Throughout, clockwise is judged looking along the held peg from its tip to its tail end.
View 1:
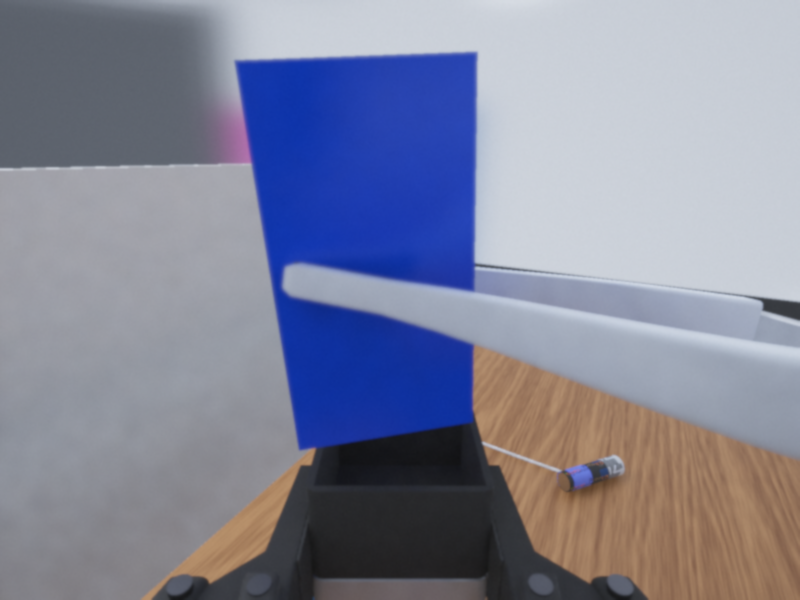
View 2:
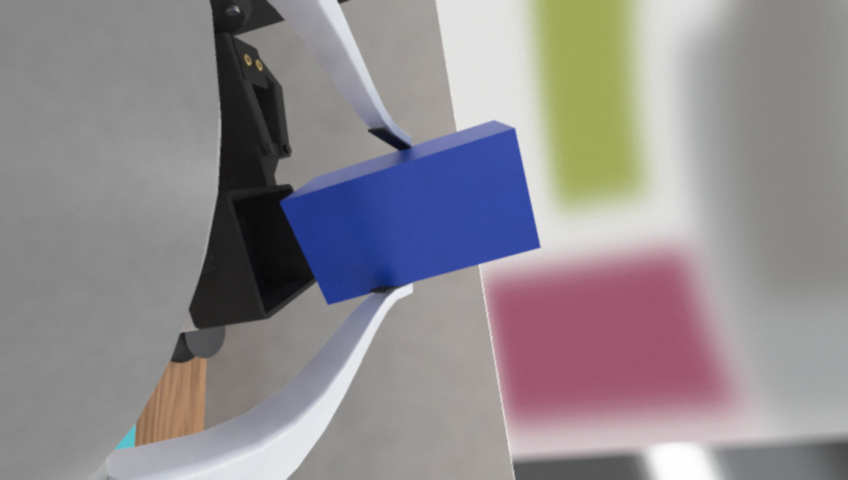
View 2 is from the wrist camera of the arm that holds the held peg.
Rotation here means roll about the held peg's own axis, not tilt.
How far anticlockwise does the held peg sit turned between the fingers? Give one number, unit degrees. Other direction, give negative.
-21
